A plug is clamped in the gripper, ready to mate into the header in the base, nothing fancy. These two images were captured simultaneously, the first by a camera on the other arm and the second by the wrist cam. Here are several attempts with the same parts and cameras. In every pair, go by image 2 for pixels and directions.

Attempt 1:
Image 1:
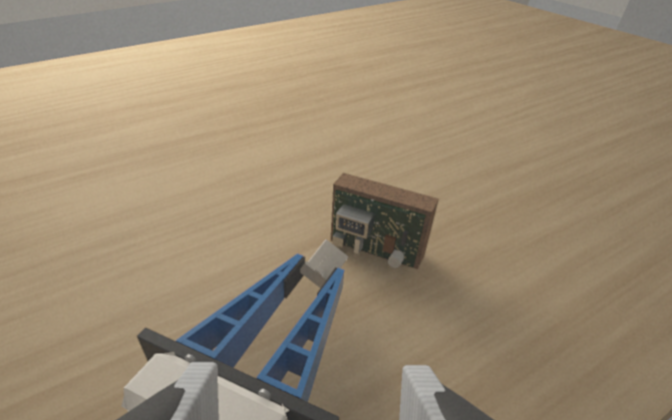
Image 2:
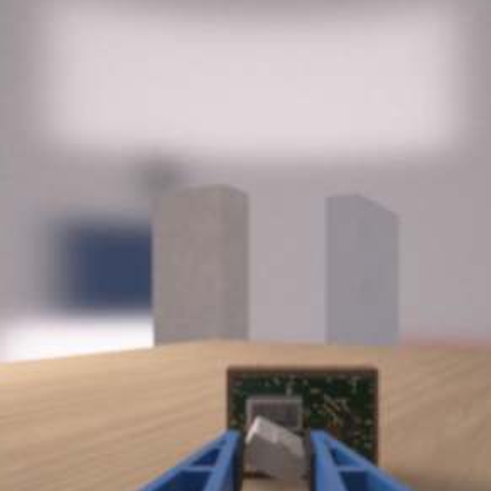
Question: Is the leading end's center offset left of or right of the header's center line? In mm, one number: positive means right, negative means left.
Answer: 0.0

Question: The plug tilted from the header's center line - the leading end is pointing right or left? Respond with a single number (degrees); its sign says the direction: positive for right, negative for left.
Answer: 0

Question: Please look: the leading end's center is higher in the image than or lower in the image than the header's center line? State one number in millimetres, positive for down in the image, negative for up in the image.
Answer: 1.7

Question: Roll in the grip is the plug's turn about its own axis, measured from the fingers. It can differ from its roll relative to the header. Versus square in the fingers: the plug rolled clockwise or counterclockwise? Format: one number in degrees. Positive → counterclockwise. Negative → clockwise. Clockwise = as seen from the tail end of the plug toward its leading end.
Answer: -27

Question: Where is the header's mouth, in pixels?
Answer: x=274, y=415

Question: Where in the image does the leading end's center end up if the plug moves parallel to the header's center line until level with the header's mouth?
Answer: x=274, y=420

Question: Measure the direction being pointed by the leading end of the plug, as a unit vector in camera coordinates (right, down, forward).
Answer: [0.00, 0.00, 1.00]

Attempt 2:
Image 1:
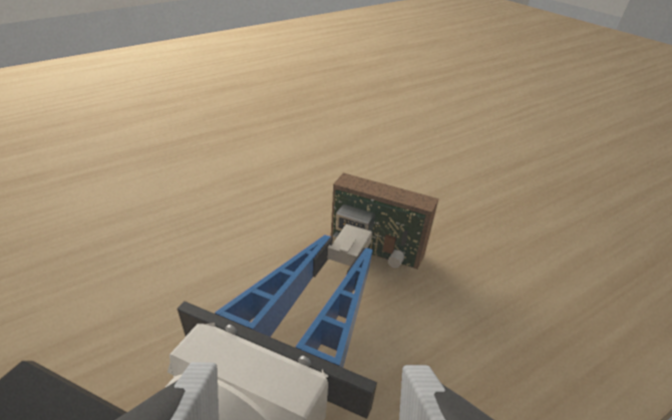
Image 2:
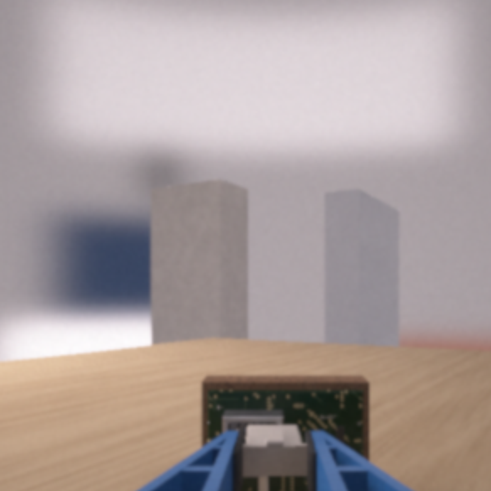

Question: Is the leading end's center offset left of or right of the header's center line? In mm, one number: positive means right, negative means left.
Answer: 6.2

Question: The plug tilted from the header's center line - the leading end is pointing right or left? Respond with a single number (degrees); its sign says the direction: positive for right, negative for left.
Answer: -2

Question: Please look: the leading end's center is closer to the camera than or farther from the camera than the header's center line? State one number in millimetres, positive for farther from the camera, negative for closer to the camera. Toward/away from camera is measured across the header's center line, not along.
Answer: -1.2

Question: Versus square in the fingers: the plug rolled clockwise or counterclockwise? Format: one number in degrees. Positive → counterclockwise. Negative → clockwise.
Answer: 0

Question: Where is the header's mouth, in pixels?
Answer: x=252, y=434

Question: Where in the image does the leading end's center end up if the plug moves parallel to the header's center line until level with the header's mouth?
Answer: x=272, y=432

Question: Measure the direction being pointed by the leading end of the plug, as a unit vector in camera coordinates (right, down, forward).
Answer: [-0.04, -0.01, 1.00]

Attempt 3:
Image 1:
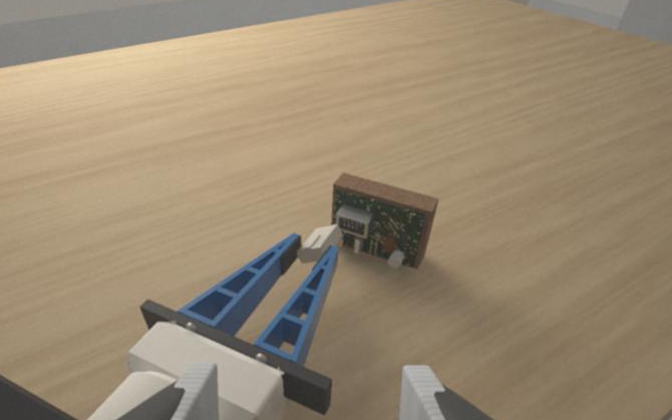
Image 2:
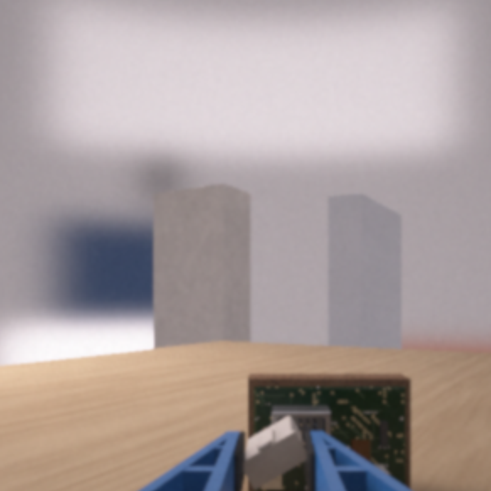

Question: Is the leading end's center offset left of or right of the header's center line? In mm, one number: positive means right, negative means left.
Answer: -8.8

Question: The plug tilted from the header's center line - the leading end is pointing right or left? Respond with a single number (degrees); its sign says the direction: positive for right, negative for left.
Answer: 0

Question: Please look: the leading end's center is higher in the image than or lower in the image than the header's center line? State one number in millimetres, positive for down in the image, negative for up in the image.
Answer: -0.1

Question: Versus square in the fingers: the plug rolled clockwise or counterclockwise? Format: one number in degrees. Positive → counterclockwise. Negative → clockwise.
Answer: 30

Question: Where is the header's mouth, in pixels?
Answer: x=301, y=429

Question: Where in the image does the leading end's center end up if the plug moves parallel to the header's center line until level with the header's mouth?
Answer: x=274, y=429

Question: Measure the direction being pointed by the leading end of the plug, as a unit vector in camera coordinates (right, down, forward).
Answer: [0.00, 0.00, 1.00]

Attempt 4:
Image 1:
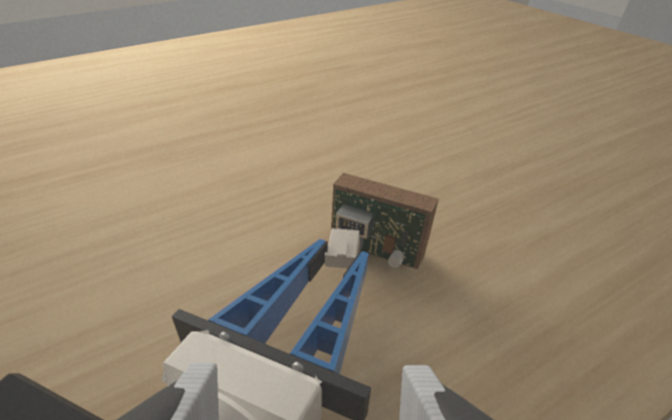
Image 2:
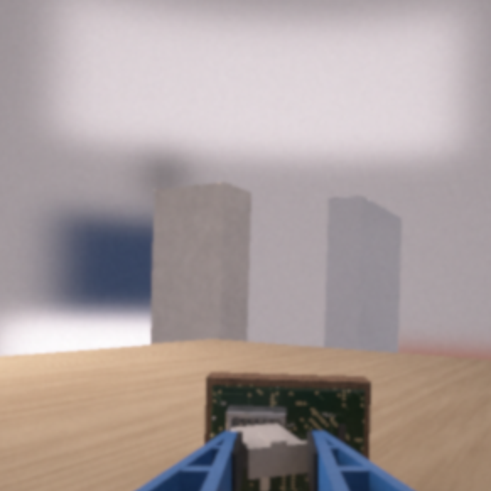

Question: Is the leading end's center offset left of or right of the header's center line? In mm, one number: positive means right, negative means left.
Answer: 0.0

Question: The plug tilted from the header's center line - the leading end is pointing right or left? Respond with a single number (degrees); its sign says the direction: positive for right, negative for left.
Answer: -19

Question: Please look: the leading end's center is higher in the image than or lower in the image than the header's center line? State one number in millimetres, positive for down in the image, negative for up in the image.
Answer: 0.1

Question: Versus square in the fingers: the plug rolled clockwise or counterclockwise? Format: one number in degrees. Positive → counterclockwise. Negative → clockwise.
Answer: 0

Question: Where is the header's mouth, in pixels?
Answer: x=255, y=430

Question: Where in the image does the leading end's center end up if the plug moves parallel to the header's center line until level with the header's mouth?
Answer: x=255, y=430

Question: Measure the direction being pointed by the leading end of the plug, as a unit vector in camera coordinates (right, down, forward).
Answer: [-0.32, -0.02, 0.95]
